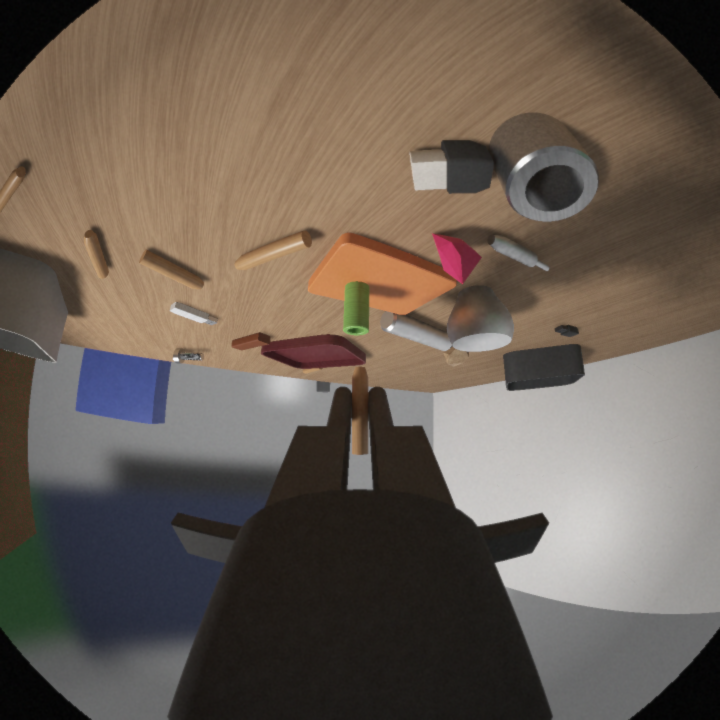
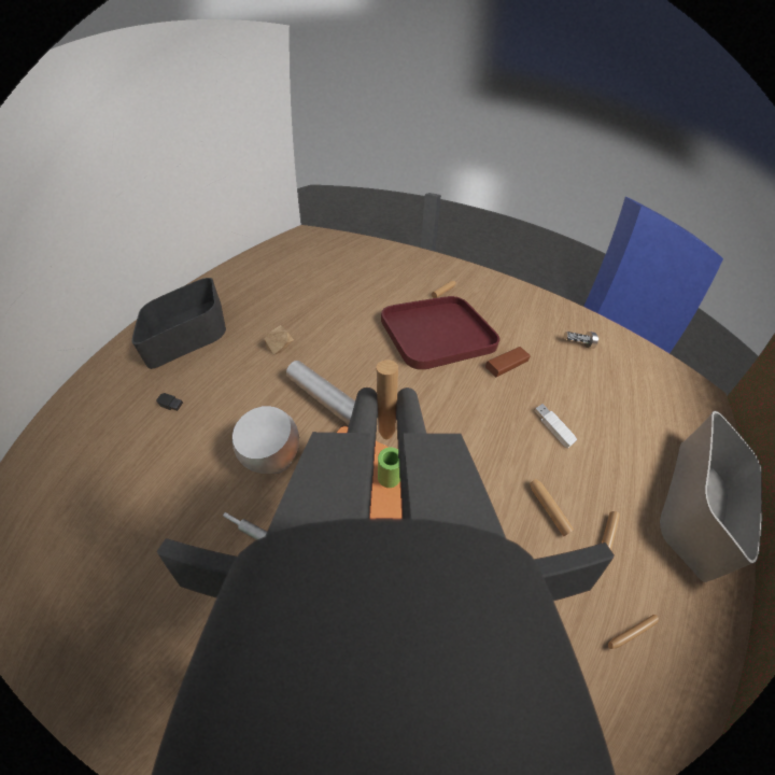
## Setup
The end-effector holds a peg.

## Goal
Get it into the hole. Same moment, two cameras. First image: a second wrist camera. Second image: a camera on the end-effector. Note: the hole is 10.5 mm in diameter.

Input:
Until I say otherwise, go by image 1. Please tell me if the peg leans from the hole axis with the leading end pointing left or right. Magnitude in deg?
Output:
left, 1 deg

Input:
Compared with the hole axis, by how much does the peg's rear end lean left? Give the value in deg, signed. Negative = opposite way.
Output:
-1

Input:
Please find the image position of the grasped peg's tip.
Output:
(360, 367)

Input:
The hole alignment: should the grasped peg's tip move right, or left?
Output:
left

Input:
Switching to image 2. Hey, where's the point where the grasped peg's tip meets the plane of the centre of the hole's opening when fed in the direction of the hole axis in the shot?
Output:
(385, 453)

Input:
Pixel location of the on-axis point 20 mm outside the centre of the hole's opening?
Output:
(391, 442)

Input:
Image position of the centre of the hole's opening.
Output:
(390, 457)

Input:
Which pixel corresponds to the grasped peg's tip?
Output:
(386, 435)

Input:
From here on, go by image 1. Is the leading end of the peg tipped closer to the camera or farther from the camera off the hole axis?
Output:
closer

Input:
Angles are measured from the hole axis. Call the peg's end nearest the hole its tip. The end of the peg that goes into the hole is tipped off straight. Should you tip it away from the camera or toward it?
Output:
away

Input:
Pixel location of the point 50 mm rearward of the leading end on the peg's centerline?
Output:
(360, 447)

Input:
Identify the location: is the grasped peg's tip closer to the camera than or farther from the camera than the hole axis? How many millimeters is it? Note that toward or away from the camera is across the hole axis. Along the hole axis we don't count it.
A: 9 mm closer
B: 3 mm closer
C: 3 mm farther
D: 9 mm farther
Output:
C

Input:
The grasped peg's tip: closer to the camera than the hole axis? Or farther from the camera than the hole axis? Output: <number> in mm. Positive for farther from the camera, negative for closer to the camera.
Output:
3

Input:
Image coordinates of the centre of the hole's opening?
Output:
(356, 331)

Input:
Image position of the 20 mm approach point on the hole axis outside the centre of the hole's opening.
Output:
(355, 361)

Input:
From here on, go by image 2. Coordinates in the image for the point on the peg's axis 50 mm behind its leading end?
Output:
(387, 373)

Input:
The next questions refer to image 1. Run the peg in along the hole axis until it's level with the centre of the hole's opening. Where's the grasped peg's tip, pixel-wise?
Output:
(360, 332)

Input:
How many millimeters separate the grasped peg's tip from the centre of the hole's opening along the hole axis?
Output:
23 mm

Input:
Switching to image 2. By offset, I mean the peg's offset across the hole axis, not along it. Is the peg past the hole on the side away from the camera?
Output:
Yes

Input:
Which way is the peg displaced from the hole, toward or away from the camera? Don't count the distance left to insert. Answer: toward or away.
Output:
away
